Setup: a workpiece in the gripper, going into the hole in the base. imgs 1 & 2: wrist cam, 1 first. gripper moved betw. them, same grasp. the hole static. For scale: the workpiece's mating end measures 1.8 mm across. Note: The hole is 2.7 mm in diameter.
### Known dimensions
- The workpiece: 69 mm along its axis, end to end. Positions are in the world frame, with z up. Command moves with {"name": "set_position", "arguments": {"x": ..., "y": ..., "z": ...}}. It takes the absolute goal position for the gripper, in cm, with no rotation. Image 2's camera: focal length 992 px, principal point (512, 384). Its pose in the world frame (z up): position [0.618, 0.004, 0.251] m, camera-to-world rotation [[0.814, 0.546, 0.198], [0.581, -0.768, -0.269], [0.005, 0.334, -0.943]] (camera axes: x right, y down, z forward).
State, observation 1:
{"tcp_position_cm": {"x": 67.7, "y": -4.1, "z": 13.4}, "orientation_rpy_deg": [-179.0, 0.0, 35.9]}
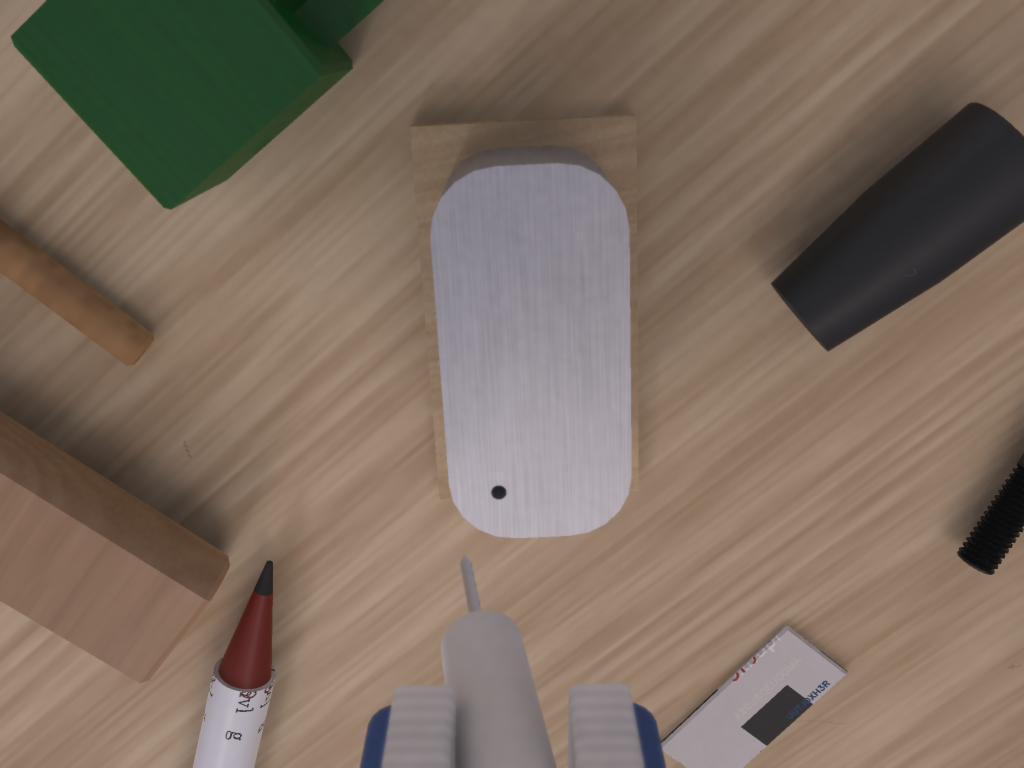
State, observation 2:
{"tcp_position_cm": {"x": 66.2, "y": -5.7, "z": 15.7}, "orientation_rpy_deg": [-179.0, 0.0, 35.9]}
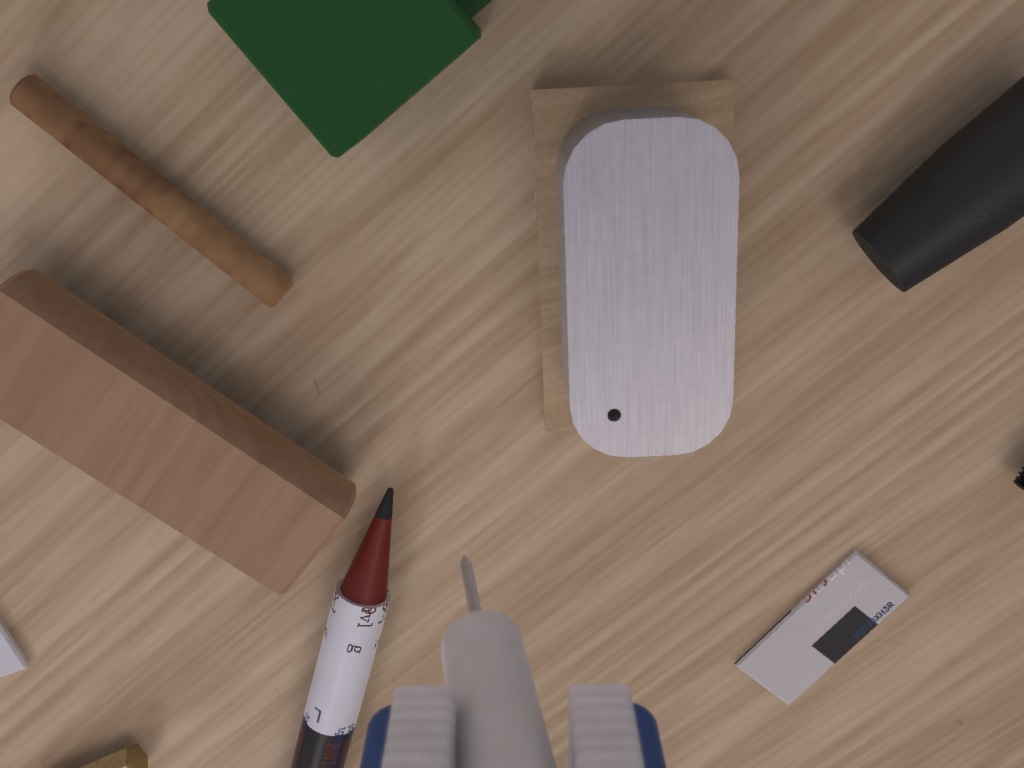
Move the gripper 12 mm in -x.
{"name": "set_position", "arguments": {"x": 65.0, "y": -5.7, "z": 15.7}}
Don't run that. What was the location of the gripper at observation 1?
{"x": 67.7, "y": -4.1, "z": 13.4}
